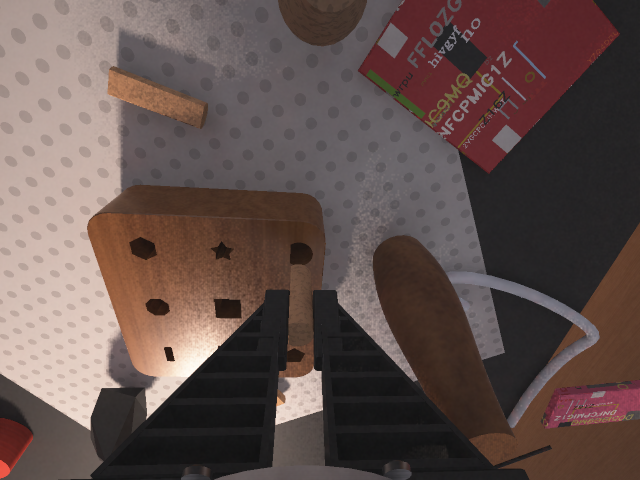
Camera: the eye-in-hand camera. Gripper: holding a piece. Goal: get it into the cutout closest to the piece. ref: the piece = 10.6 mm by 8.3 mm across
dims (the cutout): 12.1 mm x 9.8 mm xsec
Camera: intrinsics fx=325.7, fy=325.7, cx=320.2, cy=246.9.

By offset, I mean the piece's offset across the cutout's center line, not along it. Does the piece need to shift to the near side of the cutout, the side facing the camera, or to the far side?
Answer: near

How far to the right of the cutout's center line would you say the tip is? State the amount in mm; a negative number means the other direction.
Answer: -0.1

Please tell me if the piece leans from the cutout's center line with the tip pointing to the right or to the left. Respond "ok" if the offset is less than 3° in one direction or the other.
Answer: ok

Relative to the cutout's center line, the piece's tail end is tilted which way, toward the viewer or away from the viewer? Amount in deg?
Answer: 3° toward

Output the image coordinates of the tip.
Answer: (298, 274)

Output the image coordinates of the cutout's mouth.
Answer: (298, 254)

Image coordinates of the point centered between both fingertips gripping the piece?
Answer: (301, 296)

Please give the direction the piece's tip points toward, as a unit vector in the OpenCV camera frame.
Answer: [-0.06, -0.49, 0.87]

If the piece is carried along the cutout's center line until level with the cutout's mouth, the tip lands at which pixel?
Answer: (298, 263)

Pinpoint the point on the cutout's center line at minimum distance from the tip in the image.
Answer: (298, 265)
